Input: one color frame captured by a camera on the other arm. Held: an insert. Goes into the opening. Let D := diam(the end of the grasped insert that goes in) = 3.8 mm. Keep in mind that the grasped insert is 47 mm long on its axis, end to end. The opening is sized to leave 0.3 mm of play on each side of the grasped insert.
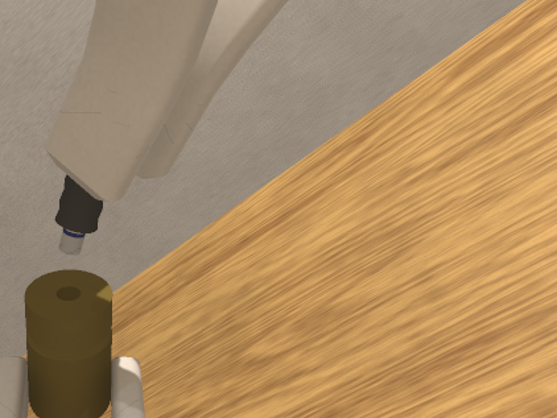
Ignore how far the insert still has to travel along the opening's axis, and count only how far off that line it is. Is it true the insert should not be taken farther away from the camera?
No
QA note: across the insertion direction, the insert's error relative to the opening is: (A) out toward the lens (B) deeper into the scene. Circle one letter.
A
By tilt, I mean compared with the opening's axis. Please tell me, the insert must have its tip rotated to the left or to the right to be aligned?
To the right.
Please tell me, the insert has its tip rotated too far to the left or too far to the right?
Too far to the left.
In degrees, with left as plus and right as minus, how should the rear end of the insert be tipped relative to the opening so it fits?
+14°
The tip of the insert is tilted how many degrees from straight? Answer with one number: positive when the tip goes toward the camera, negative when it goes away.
+4°
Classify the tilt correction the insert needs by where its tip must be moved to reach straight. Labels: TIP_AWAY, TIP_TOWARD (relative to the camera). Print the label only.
TIP_AWAY
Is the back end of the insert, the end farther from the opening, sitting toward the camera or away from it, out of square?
Away from it
